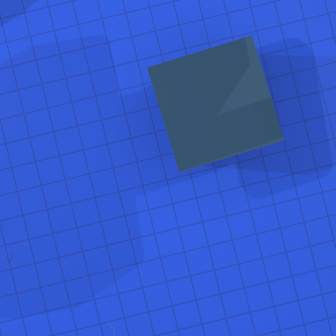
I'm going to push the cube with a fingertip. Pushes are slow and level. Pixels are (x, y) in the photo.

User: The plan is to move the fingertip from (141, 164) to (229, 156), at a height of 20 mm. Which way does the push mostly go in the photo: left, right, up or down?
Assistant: right

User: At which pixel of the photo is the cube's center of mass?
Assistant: (213, 107)

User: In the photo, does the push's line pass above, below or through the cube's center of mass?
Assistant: Below it

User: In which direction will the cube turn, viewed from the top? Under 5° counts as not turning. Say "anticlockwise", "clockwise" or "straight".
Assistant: anticlockwise
